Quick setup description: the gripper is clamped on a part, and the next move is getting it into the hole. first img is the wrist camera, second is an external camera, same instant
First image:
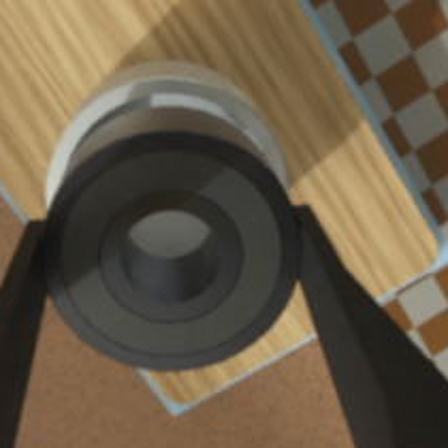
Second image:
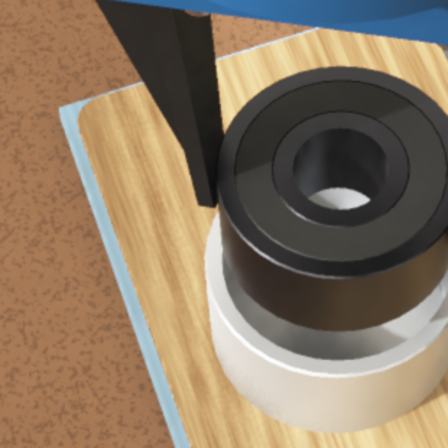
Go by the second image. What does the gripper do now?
It's lined up and straight, so slide it straight in.
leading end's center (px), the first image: x=168, y=218
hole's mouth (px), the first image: x=167, y=199
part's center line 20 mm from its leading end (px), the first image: x=170, y=257
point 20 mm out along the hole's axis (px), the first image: x=169, y=233
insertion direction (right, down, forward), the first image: [0.01, -0.33, 0.95]
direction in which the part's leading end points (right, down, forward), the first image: [0.01, -0.33, 0.95]
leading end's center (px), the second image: x=337, y=226
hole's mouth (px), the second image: x=336, y=257
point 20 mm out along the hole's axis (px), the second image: x=338, y=203
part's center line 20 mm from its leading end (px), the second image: x=340, y=169
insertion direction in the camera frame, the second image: [0.08, 0.42, 0.90]
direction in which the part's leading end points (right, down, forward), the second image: [0.08, 0.42, 0.90]
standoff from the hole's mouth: 11.7 mm
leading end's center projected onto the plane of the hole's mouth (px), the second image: x=336, y=257
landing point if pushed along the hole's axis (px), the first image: x=167, y=199
